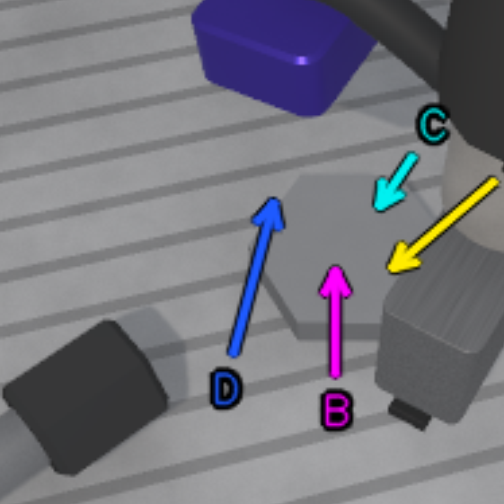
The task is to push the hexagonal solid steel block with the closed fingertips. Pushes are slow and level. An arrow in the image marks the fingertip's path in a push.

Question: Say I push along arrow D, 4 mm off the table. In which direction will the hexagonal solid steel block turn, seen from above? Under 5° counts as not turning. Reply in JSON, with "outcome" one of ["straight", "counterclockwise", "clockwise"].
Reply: {"outcome": "clockwise"}
